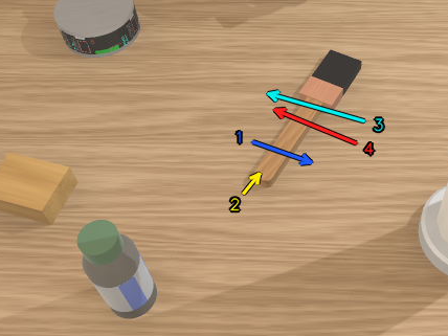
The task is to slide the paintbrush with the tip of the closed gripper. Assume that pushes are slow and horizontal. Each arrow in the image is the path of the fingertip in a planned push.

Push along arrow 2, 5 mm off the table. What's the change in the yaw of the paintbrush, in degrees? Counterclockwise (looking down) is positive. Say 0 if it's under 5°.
0
